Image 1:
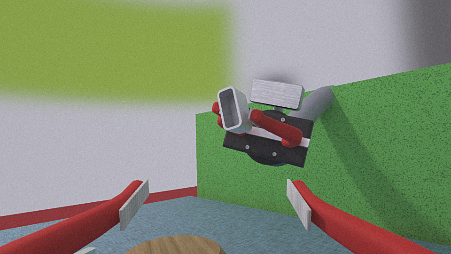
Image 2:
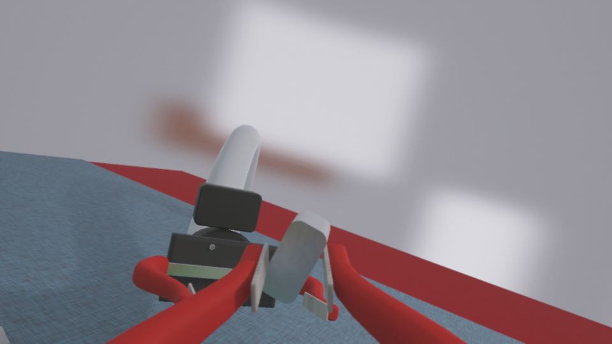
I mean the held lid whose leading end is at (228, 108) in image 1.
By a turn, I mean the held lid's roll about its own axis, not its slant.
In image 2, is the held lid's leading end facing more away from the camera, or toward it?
away

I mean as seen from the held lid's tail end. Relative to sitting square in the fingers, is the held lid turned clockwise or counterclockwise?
clockwise
